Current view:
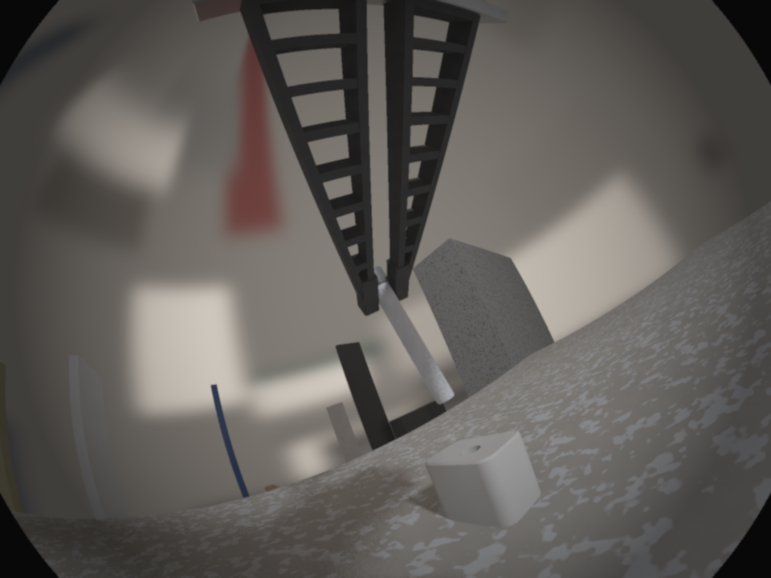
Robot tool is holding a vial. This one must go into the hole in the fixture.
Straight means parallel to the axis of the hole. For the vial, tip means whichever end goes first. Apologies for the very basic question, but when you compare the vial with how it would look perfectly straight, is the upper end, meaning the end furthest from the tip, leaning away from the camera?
No
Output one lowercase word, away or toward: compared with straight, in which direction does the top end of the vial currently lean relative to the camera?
toward
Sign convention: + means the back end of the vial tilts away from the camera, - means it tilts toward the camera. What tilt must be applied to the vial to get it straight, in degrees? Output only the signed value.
+3.4
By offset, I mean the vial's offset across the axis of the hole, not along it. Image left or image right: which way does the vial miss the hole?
Image left
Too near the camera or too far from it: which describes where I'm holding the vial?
Too far from it.
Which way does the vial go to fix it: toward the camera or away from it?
Toward the camera, 3.5 mm.
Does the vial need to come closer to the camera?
Yes.
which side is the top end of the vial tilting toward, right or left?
left
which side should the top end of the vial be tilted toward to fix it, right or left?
right
